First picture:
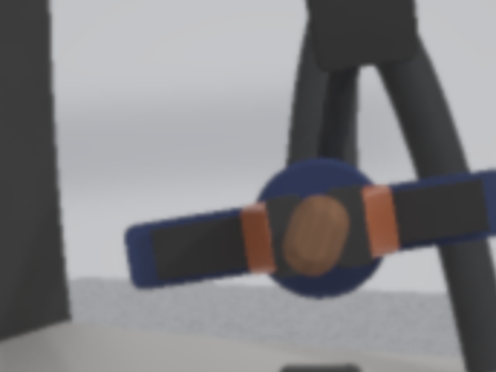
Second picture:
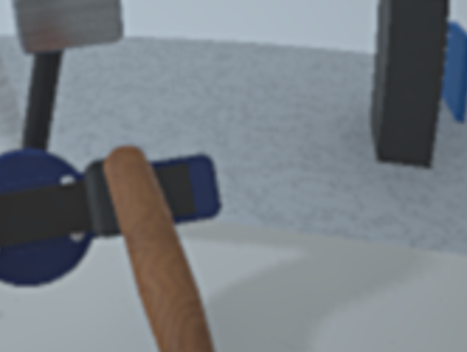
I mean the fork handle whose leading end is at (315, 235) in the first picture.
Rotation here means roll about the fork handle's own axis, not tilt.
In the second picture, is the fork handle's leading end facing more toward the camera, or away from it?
away
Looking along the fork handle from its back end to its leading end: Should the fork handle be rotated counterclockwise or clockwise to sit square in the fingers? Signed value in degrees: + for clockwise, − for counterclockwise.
+27.5
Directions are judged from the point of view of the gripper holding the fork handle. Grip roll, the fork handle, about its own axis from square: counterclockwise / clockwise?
counterclockwise
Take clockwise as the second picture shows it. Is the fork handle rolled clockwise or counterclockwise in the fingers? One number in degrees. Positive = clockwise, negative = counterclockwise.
-27.5
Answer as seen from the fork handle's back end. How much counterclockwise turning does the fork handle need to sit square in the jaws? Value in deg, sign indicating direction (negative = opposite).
-27.5
